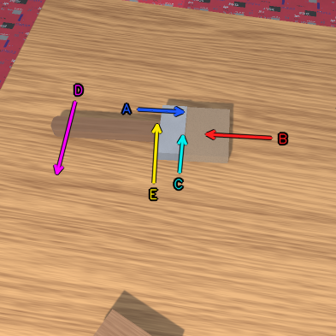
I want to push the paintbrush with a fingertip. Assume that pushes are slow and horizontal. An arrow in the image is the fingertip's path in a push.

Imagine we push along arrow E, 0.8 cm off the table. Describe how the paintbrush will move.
It slides, and turns clockwise by about 15° (seen from above).
